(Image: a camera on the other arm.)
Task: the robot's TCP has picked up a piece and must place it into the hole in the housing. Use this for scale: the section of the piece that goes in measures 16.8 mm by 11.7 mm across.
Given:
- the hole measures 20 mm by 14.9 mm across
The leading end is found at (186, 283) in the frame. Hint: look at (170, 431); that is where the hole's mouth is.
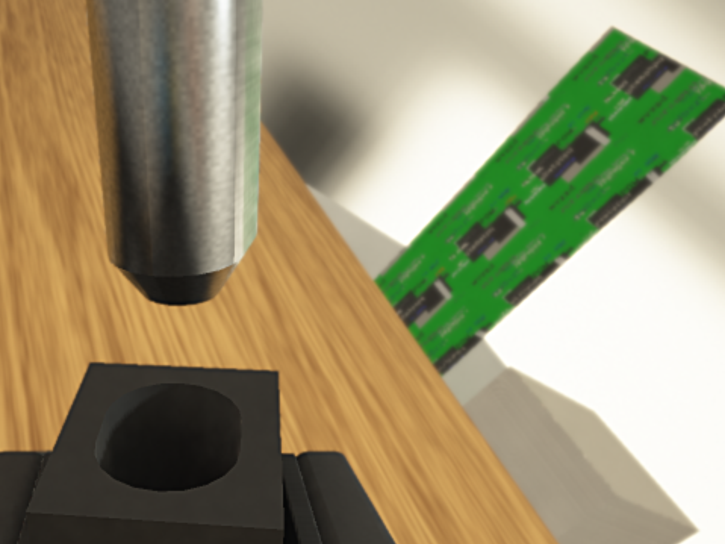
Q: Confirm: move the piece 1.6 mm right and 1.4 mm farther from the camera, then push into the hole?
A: Not yet. That move goes the wrong way. Twist the piece 12° counterclockwise, as seen from its back end. Move the piece 1.6 mm left and 1.4 mm farther from the camera. Then guide it straight in.
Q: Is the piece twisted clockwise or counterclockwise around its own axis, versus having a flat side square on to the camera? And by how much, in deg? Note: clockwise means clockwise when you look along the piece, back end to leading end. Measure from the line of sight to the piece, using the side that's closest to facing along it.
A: 18° clockwise
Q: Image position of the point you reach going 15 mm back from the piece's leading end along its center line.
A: (181, 108)
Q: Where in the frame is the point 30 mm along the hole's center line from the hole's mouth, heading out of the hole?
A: (166, 133)
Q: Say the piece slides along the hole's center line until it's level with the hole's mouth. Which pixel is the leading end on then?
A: (185, 439)
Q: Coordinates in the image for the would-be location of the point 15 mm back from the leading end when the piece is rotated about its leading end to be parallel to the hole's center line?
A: (186, 108)
